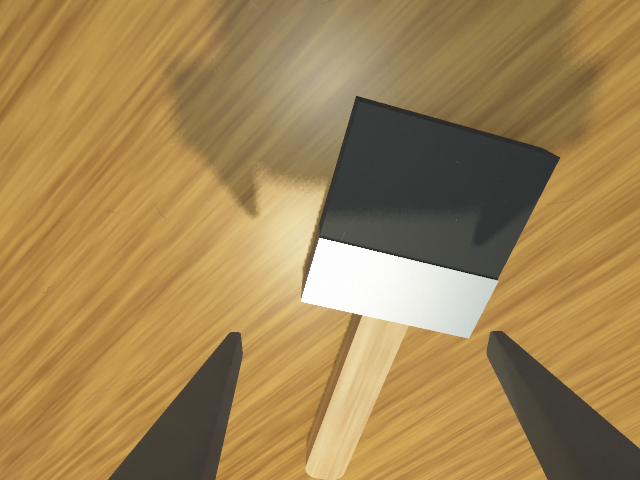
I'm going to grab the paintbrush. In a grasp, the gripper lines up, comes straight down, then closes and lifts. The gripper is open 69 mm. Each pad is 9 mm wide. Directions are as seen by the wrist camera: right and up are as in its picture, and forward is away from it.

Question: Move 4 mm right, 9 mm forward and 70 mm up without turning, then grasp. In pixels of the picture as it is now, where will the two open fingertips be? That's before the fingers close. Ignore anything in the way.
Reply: (260, 103) and (489, 102)

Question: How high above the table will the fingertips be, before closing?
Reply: 7 mm

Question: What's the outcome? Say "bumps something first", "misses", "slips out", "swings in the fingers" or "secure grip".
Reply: slips out

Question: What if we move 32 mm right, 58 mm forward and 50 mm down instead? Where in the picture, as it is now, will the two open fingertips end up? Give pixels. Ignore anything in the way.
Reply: (343, 432) and (511, 431)

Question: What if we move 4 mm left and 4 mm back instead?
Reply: (222, 346) and (477, 345)

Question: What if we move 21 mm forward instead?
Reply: (253, 326) and (463, 325)

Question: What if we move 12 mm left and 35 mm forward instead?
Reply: (226, 320) and (419, 319)

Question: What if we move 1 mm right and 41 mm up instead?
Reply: (244, 196) and (490, 195)

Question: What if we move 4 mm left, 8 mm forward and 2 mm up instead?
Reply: (232, 328) and (463, 327)

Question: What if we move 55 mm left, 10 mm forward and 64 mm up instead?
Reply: (64, 125) and (292, 124)
